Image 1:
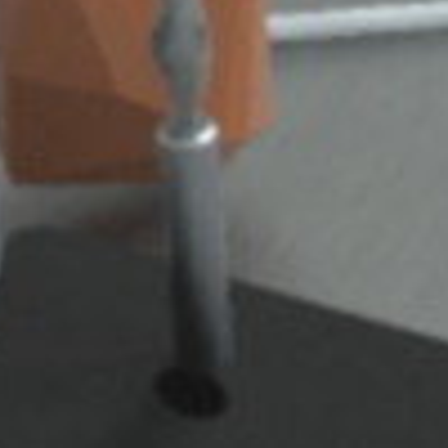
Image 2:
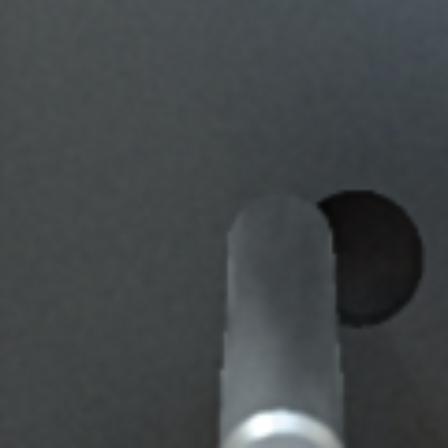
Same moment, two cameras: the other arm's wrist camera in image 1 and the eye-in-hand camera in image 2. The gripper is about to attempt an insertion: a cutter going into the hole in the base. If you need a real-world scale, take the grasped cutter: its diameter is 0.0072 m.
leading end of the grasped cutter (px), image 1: (204, 360)
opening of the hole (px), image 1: (191, 392)
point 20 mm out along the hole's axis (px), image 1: (240, 255)
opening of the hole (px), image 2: (357, 259)
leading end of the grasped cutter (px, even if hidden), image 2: (281, 239)
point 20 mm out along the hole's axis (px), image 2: (349, 267)
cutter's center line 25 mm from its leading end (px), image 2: (282, 401)
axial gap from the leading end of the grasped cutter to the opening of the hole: 0.1 cm
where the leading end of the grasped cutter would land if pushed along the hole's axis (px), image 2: (282, 239)
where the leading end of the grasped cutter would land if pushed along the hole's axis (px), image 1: (201, 368)

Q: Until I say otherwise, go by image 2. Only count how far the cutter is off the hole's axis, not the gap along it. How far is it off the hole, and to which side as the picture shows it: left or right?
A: 5 mm to the left

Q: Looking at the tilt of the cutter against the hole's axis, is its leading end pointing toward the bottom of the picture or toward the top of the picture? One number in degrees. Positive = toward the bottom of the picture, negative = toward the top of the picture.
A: -21

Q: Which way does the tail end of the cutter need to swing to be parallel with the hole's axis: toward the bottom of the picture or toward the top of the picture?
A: up

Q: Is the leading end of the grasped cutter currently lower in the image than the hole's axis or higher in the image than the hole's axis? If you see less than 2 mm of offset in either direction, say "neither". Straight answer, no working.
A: neither

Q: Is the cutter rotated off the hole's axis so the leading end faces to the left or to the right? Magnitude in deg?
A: left, 3 degrees

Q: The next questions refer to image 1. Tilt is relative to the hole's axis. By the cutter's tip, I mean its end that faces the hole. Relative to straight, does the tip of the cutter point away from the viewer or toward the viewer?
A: away

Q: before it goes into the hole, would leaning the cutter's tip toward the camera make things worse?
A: no
